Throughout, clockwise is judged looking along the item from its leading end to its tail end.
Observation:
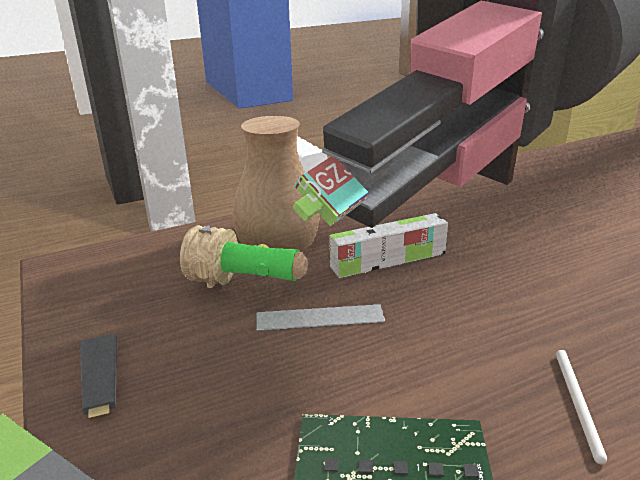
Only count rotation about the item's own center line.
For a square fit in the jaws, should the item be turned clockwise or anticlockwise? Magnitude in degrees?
Anticlockwise, 32°
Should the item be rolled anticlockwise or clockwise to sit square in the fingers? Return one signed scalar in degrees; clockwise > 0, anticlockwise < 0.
-32
